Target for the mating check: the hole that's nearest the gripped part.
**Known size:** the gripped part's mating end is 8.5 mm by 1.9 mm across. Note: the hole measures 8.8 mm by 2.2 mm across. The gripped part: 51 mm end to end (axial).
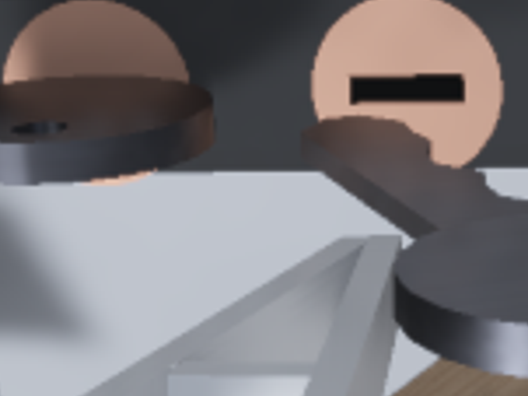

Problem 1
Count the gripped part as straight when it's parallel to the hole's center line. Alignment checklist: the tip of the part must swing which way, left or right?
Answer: right

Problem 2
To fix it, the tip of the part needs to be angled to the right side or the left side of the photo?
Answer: It needs to be angled to the right side.

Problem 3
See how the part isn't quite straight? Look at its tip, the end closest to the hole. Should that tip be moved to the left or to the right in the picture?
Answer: Right

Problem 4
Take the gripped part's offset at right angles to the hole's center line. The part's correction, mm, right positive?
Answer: 4 mm
